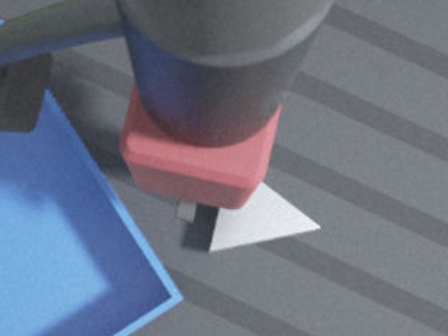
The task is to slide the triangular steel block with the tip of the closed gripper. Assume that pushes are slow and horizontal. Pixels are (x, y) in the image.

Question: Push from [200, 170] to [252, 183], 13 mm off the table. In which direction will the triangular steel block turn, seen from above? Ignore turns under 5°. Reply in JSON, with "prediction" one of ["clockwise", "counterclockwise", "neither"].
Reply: {"prediction": "clockwise"}
